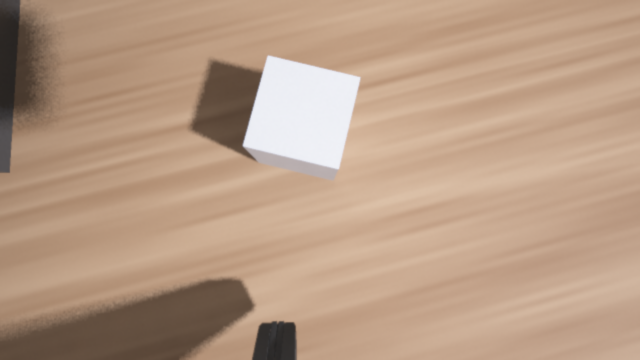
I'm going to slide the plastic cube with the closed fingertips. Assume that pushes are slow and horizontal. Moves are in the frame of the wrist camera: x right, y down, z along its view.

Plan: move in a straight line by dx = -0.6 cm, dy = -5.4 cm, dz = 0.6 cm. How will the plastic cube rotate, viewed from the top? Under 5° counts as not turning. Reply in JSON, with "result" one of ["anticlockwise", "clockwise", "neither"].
{"result": "clockwise"}
